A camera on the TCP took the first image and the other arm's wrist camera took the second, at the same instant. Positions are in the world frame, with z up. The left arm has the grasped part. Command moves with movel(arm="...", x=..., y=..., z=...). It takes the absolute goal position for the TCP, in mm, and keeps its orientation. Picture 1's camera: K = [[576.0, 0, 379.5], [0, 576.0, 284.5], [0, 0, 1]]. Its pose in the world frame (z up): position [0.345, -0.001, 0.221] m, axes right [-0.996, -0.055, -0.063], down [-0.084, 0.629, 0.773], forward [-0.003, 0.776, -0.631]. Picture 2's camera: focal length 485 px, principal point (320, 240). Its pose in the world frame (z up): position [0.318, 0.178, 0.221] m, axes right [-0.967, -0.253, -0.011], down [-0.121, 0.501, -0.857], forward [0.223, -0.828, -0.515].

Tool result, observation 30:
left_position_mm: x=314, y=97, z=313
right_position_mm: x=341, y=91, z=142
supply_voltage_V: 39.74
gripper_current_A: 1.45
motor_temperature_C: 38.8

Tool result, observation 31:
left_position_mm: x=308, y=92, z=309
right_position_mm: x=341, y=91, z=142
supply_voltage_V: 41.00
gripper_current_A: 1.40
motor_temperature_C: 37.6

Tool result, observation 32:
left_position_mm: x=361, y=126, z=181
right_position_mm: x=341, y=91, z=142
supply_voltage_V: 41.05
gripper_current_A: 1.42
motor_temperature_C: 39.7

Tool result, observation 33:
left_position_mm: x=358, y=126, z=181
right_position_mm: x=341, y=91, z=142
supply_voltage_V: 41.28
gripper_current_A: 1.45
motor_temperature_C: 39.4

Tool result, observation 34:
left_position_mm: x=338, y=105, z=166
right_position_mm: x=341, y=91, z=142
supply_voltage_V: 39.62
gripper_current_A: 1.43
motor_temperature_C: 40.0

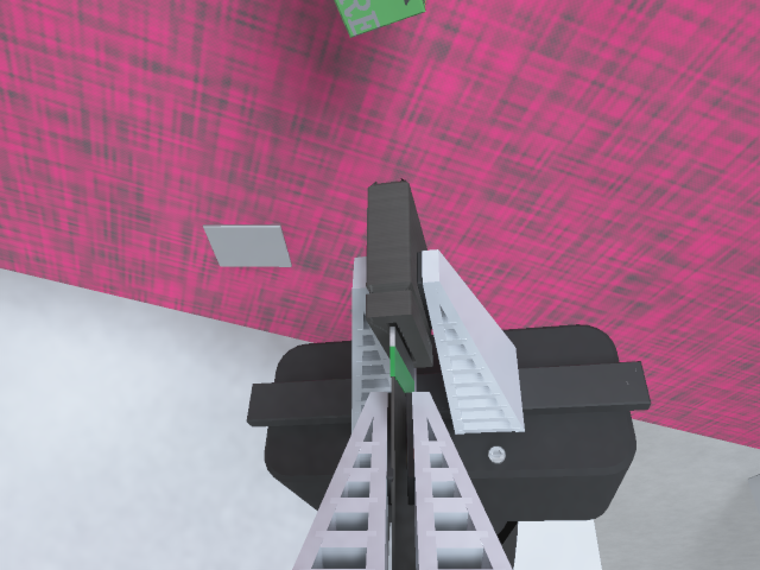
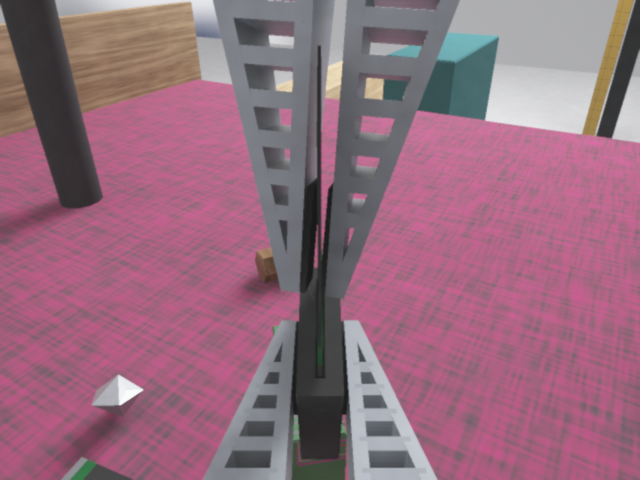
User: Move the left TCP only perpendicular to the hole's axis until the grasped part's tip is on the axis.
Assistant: movel(arm="left", x=338, y=105, z=166)
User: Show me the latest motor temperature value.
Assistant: 40.0 C
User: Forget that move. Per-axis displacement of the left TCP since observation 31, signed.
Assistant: x=30, y=13, z=-143
